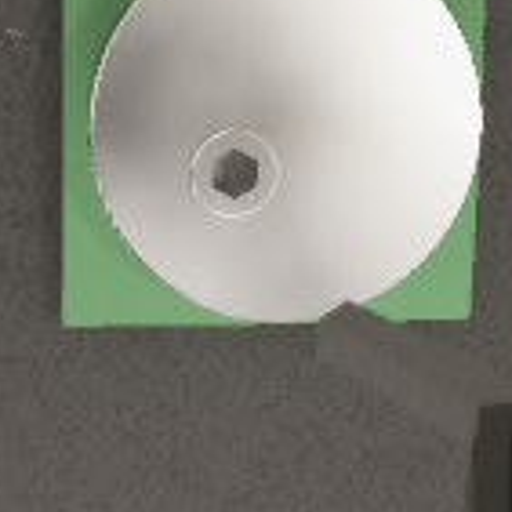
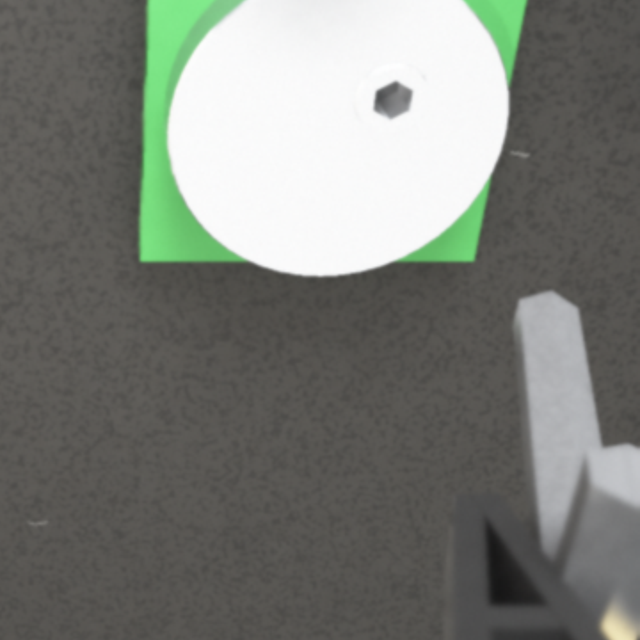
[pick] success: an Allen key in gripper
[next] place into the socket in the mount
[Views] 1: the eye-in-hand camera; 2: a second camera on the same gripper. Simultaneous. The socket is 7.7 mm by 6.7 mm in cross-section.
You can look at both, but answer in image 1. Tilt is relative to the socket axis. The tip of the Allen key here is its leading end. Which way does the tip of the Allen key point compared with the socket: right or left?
Left
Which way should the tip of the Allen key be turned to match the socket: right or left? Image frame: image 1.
Right
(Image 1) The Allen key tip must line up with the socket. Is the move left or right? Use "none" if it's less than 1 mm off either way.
none
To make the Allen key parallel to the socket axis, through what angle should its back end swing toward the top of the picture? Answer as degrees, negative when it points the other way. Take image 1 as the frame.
-1
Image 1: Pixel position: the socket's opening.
(234, 173)
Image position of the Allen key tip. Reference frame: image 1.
(343, 333)
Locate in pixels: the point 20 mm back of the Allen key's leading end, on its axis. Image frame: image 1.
(452, 392)
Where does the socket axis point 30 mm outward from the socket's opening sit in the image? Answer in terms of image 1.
(269, 216)
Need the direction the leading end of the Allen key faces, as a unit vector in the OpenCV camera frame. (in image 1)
[-0.28, -0.11, 0.95]
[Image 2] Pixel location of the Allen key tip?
(544, 315)
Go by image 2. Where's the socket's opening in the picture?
(392, 100)
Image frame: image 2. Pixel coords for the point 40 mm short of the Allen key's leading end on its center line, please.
(575, 563)
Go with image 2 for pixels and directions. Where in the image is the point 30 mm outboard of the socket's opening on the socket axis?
(442, 178)
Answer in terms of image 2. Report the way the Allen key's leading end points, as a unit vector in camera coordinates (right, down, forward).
[0.28, -0.48, 0.83]
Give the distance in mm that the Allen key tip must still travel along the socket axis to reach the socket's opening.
71.7 mm
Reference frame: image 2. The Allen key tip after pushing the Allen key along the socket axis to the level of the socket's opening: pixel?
(392, 84)
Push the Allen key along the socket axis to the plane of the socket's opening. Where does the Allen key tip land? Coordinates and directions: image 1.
(237, 194)
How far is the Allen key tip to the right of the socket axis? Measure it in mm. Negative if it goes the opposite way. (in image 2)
-0.5
